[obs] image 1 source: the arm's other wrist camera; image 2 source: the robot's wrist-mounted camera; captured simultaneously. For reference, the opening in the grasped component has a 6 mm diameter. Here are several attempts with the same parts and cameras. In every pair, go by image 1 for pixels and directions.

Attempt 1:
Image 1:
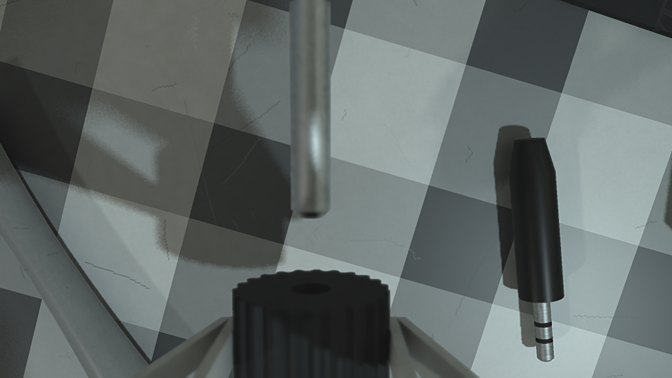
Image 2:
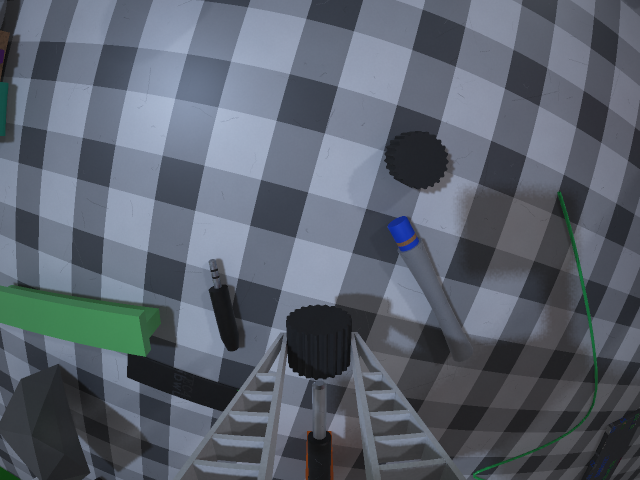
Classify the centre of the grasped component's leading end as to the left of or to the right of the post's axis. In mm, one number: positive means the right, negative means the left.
0.0
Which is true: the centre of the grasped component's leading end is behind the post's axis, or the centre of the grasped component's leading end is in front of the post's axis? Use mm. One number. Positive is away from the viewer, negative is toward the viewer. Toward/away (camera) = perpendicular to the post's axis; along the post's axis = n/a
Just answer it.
0.0
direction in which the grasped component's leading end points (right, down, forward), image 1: [0.00, -0.99, -0.12]
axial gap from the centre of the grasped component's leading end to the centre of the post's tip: 10.6 mm

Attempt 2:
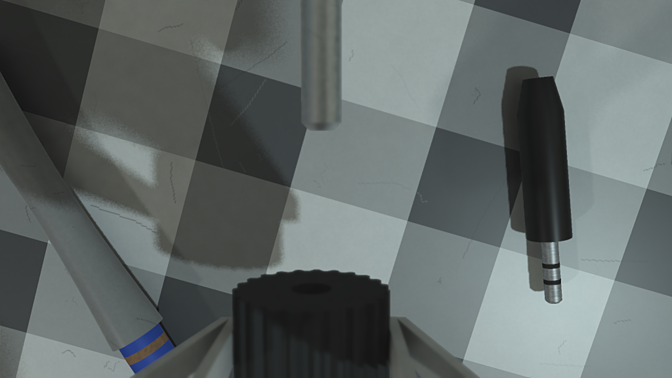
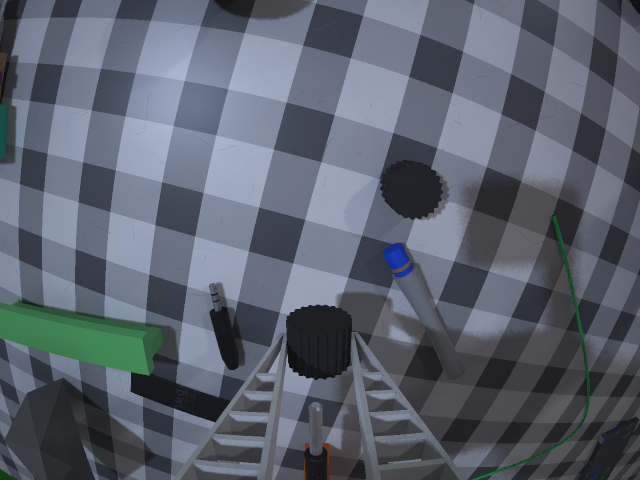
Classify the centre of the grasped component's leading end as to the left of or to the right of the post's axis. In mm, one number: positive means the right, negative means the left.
-1.5
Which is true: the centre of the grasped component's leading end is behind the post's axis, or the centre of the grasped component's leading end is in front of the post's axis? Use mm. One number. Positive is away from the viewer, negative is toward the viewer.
-0.9
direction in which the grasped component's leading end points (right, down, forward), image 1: [0.00, -0.99, -0.12]
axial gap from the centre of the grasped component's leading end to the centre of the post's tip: 22.9 mm

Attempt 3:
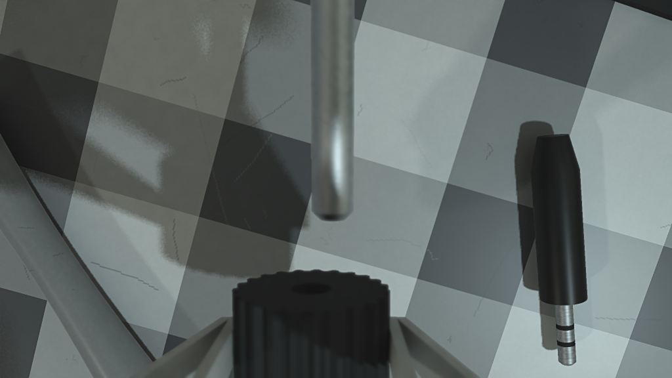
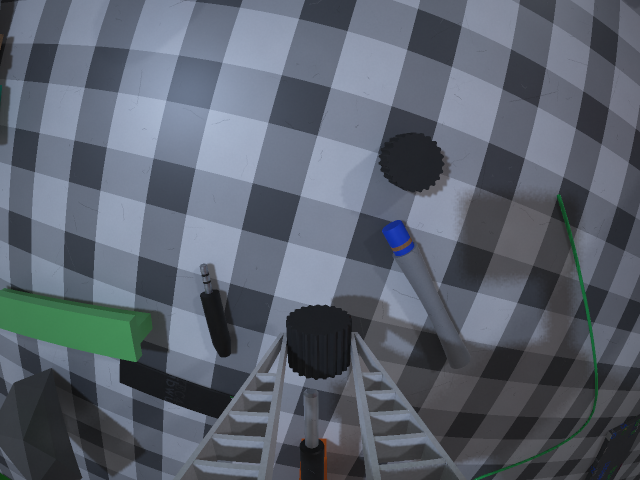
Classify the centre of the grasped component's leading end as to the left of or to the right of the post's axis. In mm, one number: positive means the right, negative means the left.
-3.0
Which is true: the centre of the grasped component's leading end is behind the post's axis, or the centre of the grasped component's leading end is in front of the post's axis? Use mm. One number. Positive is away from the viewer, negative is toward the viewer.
4.4
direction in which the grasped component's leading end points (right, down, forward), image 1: [0.00, -0.99, -0.12]
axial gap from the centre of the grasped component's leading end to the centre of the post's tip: 11.1 mm
